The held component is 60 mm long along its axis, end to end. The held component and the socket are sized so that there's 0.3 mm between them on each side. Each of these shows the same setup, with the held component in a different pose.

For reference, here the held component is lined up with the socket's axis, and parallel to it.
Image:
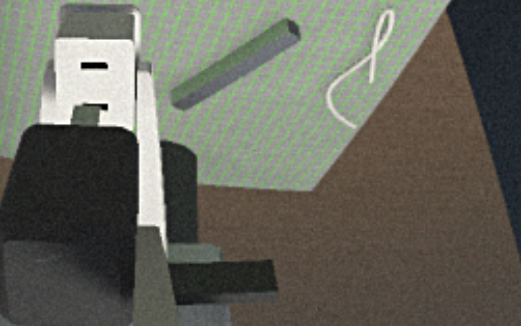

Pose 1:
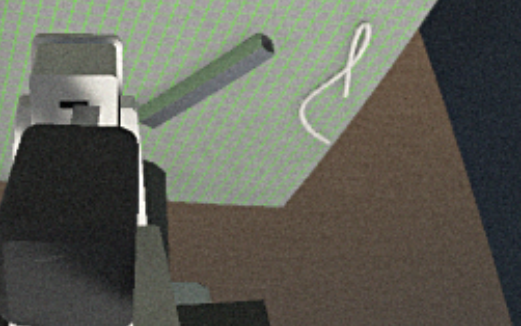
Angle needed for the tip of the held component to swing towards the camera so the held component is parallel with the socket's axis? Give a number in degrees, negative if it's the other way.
-0.6
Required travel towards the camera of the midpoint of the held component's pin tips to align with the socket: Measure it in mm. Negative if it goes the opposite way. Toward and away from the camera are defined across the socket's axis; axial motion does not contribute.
0
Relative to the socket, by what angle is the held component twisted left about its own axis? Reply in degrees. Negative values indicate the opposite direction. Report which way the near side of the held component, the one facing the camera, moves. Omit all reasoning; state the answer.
+0.4
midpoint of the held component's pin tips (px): (87, 129)
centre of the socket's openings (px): (74, 127)

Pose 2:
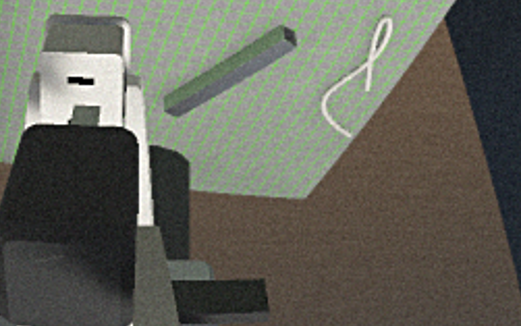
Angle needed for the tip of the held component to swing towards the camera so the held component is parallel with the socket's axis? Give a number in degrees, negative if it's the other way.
0.0
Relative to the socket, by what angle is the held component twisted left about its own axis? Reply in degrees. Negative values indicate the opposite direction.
+0.8
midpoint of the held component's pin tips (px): (87, 129)
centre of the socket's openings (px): (80, 102)

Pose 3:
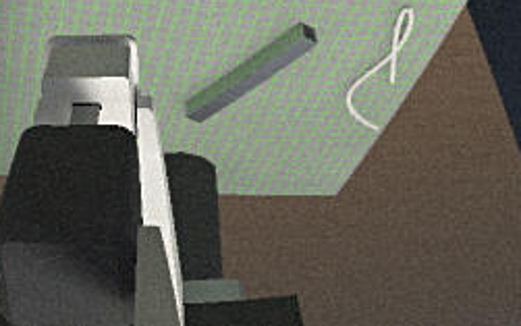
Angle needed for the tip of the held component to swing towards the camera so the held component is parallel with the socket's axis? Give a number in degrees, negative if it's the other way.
0.0
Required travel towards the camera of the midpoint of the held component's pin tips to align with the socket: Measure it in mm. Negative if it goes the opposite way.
0
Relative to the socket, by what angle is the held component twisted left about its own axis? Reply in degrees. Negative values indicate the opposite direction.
0.0
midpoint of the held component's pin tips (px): (88, 129)
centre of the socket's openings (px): (88, 129)

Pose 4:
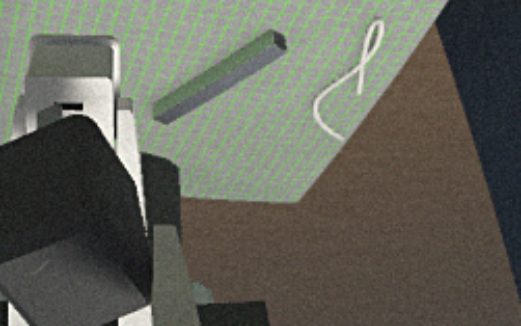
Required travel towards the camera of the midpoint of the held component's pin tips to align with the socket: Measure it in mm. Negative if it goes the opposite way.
0
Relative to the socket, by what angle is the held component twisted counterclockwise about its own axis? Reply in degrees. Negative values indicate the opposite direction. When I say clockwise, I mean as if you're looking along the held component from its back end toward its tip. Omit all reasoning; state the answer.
+27.0
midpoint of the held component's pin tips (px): (62, 129)
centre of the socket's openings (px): (69, 128)

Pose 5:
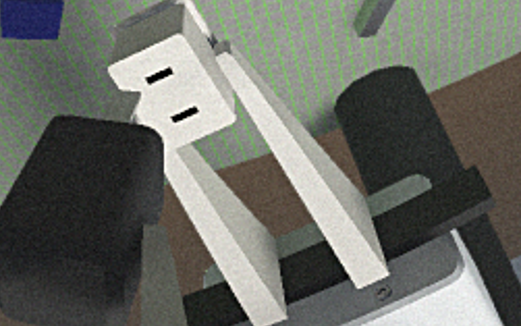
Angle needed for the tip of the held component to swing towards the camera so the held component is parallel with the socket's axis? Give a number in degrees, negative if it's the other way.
-5.8
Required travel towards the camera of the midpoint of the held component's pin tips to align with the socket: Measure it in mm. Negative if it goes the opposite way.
+2
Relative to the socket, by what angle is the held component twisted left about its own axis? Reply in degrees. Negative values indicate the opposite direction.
-30.0
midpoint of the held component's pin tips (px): (128, 113)
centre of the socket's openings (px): (172, 95)

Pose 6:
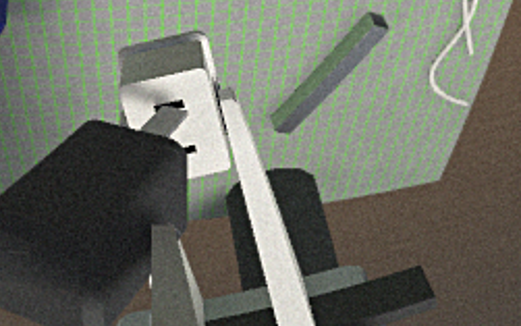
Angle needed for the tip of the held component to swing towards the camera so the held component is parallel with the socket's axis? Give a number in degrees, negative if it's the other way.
-5.2
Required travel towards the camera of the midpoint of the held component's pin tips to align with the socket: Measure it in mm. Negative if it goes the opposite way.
0
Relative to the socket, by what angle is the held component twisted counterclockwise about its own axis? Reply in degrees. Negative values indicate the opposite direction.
-14.5
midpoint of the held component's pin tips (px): (176, 132)
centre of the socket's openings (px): (175, 129)
